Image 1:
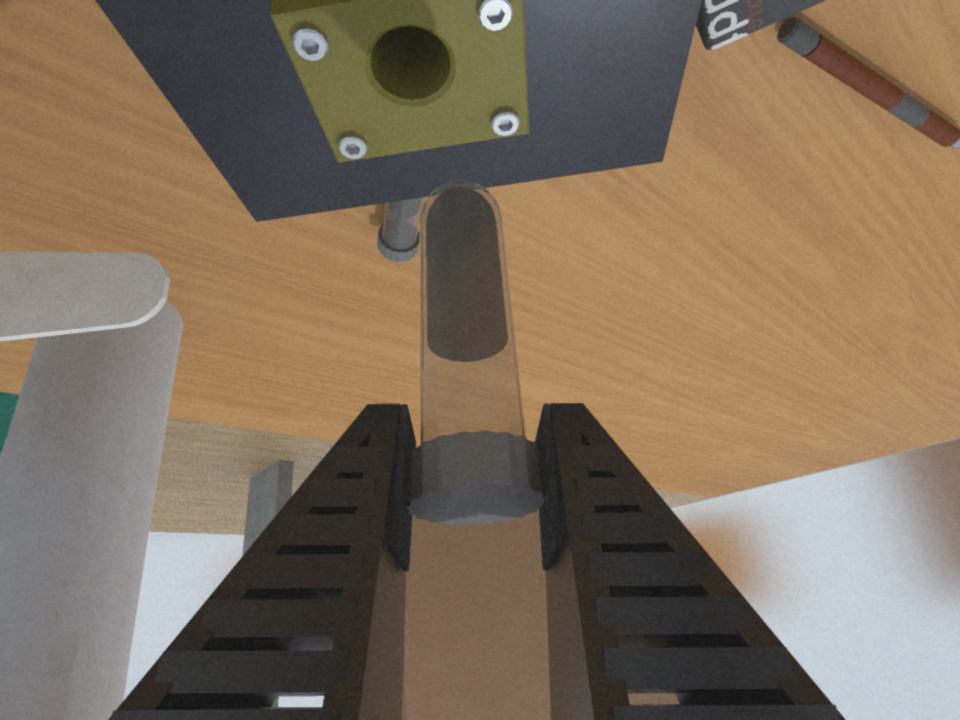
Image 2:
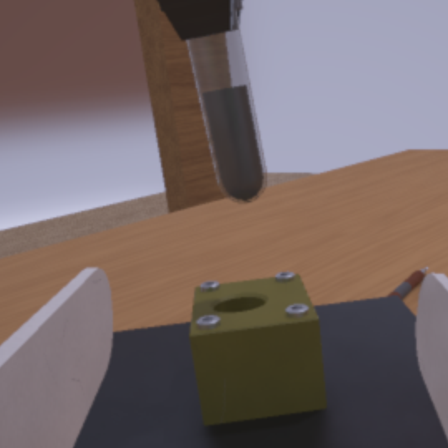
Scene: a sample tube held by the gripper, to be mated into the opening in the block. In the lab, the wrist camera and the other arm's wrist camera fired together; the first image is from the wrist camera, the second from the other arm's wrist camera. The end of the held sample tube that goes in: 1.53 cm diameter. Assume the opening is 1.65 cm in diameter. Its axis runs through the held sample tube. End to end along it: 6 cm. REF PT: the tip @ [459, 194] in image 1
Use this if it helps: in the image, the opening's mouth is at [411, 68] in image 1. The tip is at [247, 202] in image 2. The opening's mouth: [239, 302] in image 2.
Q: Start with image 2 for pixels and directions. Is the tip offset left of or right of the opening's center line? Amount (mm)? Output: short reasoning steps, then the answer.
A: Tip at [247, 202], opening at [239, 302]
Gap along the axis ≈ 29.5 mm
Pushed straight in, it lands at [258, 293]
Its miss has a component of 20.3 px right
Scale that way ≈ 3.16 px/mm
Offset = 20.3 / 3.16 = 6.4 mm
Final answer: 6.4 mm right
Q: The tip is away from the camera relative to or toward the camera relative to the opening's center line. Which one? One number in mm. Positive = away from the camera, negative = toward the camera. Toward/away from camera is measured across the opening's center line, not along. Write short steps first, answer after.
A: Image 2: tip at [247, 202], opening at [239, 302]
Image 1: tip at [459, 194], opening at [411, 68]
Let g be the gap along the axis, d the offset away from image 2's camera, and s the offset to the right in image 2
s ≈ 6.4 mm
In image 2 it looks 30.2 mm out along the axis: 0.95 g + 0.31 d - 0.01 s = 30.2
In image 1 it looks 8.1 mm across the axis (right is positive): 0.98 d + 0.18 s = 8.1
Solving: g = 29.5 mm, d = 7.1 mm
Final answer: +7.1
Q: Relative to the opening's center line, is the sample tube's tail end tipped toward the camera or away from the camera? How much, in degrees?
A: 1° toward
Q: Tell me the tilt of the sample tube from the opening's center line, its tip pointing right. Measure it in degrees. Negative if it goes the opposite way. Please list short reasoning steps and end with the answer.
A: Tip at [247, 202]
30 mm back along its center line: [226, 100]
If it were straight, that would be at [234, 99]
The difference has a component of 8.2 px left
At about 3.44 px/mm, that's 8.2 / 3.44 = 2.4 mm
Its tail end leans asin(2.4 / 30) = 5° that way, so its tip points right
Final answer: +5
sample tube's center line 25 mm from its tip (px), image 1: [465, 299]
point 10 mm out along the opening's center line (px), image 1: [412, 102]
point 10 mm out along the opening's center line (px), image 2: [235, 271]
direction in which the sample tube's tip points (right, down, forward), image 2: [0.17, 0.92, 0.36]
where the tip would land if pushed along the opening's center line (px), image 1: [450, 90]
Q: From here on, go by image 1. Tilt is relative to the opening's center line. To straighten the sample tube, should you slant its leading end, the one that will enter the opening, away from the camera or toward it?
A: toward
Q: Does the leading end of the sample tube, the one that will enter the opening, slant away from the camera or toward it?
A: away
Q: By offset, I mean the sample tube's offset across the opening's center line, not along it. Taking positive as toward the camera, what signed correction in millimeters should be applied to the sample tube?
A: +5.5 mm
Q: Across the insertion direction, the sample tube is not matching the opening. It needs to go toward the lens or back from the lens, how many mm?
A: Toward the lens, 5.5 mm.
